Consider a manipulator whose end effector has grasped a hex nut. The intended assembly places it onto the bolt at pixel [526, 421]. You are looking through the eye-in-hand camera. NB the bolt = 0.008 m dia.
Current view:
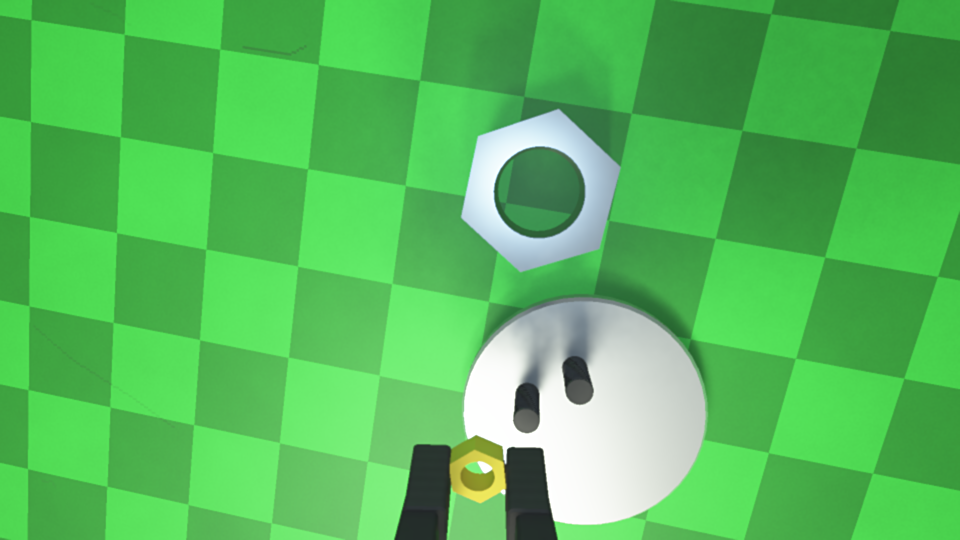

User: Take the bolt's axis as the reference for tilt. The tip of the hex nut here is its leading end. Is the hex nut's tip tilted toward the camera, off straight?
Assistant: Yes.
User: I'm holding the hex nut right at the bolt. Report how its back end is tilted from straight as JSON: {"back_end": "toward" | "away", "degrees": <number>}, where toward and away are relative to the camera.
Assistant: {"back_end": "away", "degrees": 6}
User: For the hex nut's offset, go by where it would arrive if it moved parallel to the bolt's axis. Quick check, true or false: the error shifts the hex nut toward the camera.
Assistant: False
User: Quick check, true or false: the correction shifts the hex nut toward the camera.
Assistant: True
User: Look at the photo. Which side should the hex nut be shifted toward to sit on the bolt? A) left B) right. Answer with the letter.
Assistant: B
